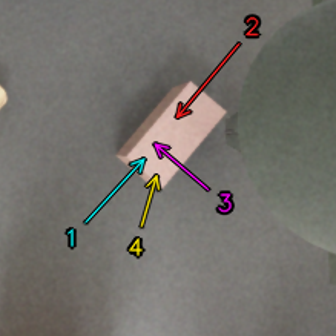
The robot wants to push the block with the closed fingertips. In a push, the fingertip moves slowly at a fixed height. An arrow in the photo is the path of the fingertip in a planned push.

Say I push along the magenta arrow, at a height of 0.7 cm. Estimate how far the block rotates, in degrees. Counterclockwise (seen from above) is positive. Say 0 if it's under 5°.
-40
